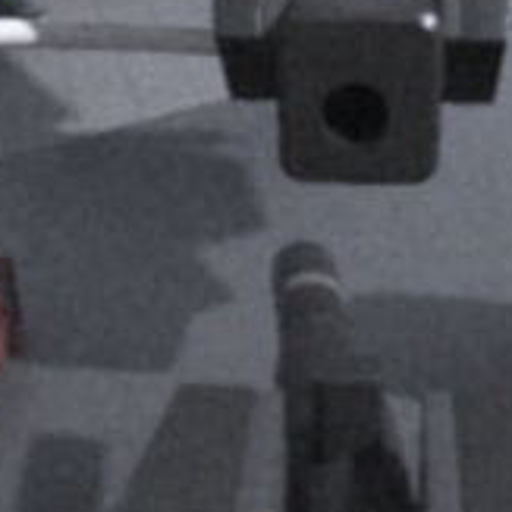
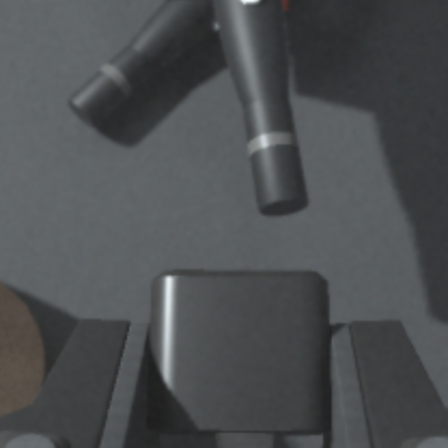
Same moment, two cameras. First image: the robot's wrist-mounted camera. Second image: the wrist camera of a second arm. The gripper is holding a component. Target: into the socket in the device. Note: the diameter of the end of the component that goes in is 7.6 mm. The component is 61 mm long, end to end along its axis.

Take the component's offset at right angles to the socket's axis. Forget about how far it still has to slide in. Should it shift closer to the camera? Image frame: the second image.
Yes
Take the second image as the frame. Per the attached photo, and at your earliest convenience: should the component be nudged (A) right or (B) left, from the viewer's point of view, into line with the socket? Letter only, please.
B
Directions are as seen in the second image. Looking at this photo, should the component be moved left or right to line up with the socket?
It should be moved left.
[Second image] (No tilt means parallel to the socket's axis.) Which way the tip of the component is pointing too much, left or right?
It points too much to the right.
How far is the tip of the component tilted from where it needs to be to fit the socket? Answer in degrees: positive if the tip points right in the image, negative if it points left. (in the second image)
+9°
